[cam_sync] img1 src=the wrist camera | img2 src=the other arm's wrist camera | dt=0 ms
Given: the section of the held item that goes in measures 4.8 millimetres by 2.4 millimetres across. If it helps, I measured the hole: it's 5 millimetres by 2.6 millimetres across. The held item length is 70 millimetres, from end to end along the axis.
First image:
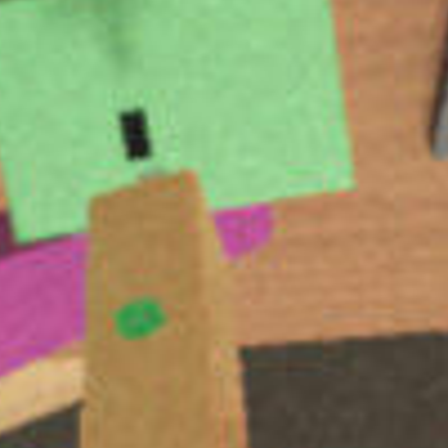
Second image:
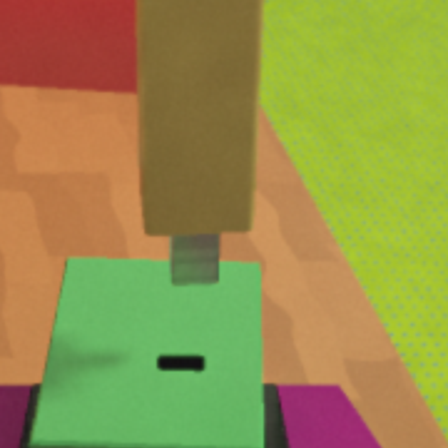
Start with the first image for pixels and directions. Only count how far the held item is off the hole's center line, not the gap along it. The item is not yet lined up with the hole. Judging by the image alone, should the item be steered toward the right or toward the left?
Toward the left
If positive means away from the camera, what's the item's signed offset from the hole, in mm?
+1 mm
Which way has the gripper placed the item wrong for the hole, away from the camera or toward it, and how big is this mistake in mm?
Away from the camera, 1 mm.
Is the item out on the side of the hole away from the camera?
Yes
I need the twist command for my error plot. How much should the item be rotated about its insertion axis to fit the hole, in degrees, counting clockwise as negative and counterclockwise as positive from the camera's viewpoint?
-8°
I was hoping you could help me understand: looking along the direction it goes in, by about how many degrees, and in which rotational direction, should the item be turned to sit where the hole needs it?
8° clockwise
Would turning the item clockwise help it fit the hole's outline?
Yes.
